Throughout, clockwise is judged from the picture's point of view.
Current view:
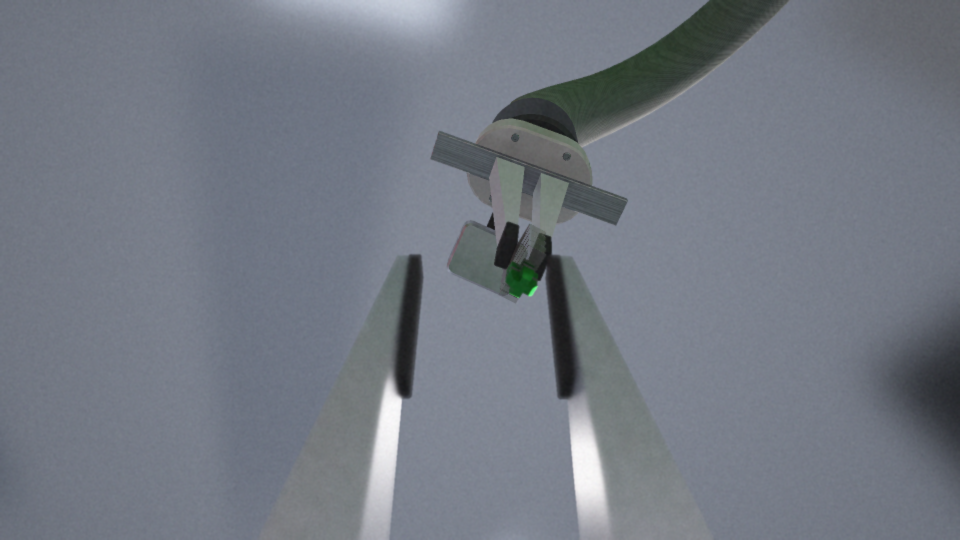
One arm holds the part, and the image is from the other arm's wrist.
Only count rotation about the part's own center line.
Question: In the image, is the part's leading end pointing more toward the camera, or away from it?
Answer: Toward

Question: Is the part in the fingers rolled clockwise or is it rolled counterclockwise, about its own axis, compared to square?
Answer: Clockwise
